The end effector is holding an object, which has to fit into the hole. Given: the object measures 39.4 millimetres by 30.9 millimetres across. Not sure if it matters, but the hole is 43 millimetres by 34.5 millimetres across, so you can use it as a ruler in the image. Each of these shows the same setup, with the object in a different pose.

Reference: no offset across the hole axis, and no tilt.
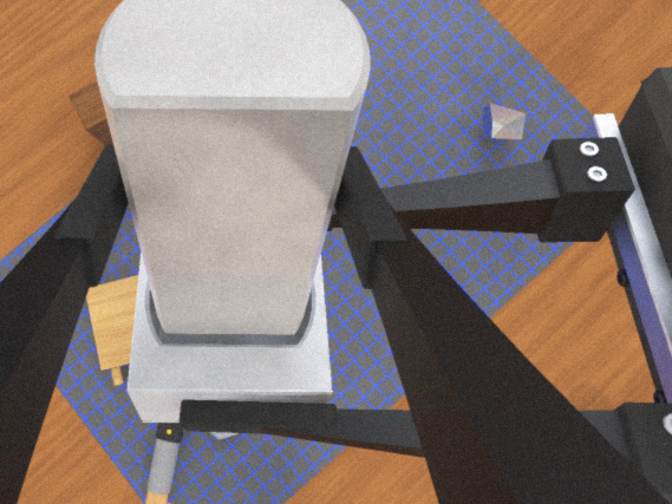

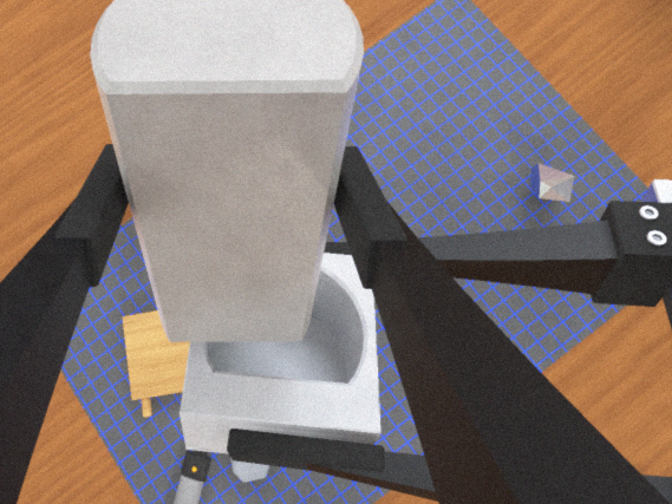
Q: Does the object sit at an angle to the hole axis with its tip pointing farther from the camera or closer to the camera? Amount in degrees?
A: farther, 1 degree
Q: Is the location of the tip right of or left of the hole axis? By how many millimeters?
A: left, 13.4 mm
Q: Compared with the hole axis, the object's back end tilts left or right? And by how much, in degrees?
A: left, 1 degree
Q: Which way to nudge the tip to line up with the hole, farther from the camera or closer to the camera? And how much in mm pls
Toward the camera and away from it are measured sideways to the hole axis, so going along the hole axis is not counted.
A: closer, 1.2 mm
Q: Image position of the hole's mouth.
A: (284, 327)
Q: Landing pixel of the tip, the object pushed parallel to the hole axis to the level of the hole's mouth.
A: (235, 317)
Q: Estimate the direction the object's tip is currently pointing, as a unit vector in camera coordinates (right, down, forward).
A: [0.01, 0.61, 0.79]

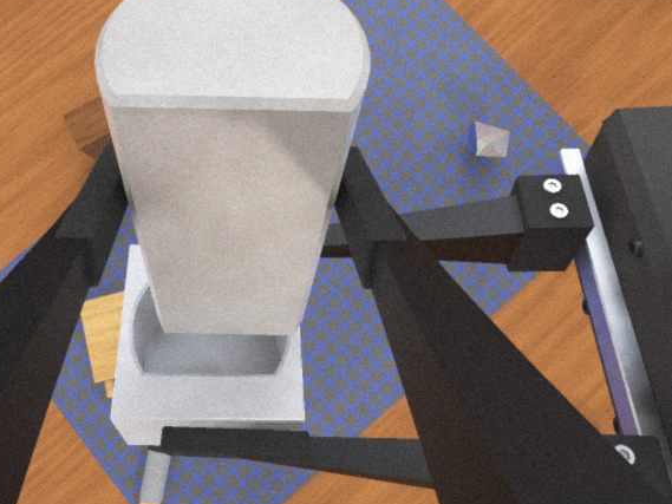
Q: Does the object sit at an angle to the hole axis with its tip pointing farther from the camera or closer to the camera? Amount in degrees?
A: 0 degrees
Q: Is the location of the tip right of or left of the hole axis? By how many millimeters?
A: right, 5.7 mm
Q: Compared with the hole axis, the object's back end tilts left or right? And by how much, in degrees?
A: 0 degrees
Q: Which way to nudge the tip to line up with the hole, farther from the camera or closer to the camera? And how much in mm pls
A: closer, 3.5 mm
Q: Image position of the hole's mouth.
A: (210, 324)
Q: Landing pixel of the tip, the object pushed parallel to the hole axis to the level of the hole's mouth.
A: (230, 311)
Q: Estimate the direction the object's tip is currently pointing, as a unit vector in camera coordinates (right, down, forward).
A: [-0.01, 0.57, 0.82]

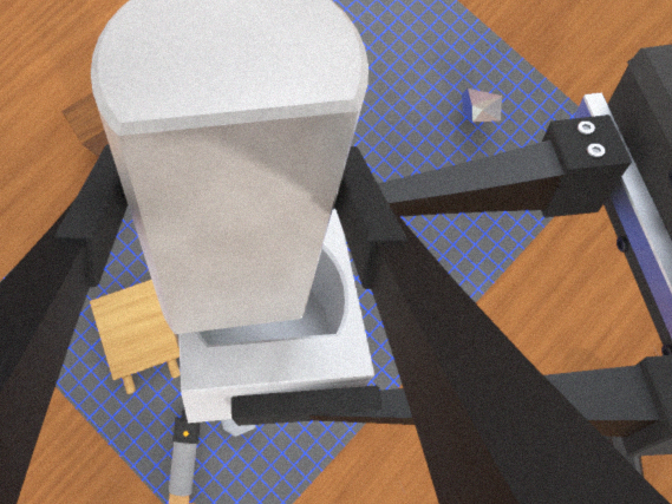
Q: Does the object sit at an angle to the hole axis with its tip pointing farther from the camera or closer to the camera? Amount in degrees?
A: farther, 3 degrees
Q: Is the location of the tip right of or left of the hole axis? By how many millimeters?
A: left, 9.2 mm
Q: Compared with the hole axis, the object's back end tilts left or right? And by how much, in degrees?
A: left, 1 degree
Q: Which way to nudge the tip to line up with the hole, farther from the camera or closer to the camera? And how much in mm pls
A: farther, 2.2 mm
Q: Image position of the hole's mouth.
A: (267, 291)
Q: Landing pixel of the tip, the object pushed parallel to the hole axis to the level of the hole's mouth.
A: (233, 296)
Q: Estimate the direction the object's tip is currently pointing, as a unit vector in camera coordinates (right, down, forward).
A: [0.00, 0.53, 0.85]

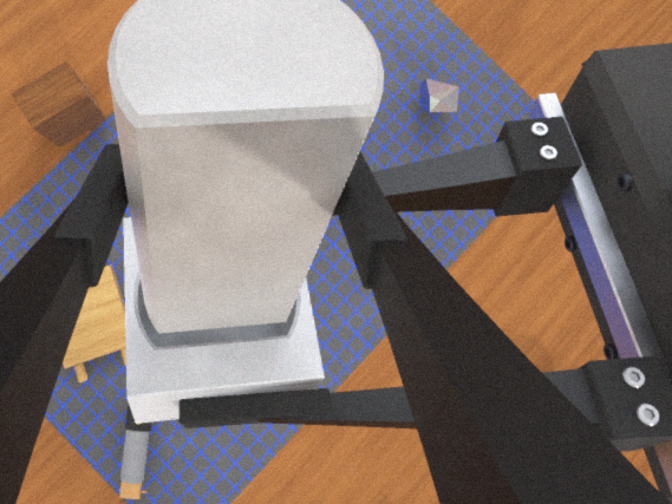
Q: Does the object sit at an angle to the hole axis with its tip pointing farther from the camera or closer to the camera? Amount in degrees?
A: 0 degrees
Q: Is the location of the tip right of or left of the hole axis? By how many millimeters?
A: 0.0 mm
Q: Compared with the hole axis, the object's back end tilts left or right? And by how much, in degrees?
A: 0 degrees
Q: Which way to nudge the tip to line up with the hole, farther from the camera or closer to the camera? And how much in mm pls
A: closer, 0.1 mm
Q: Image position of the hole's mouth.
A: (217, 292)
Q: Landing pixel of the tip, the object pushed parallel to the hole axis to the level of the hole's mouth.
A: (218, 291)
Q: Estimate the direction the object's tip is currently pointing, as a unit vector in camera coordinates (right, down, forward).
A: [-0.07, 0.53, 0.84]

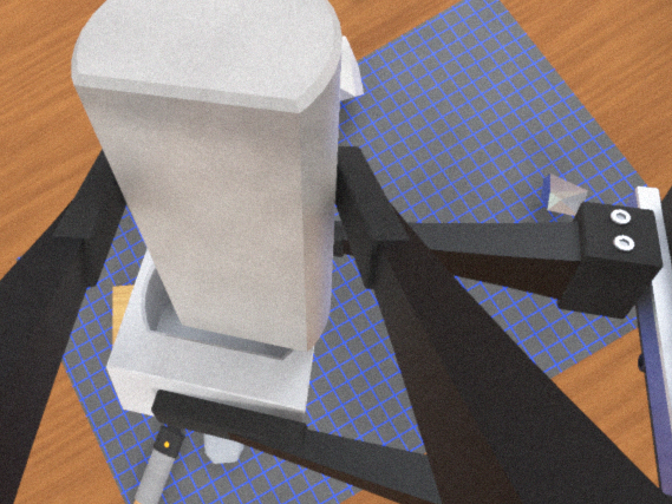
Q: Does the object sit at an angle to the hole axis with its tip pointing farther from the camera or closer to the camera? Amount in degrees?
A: farther, 2 degrees
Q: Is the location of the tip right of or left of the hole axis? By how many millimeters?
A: right, 7.4 mm
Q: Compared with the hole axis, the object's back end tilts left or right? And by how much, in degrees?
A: left, 7 degrees
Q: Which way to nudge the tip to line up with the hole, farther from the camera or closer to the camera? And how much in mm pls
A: farther, 1.5 mm
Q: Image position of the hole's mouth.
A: (226, 296)
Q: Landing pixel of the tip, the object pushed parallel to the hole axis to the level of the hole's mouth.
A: (253, 303)
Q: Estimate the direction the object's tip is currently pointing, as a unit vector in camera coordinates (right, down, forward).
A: [0.10, 0.59, 0.80]
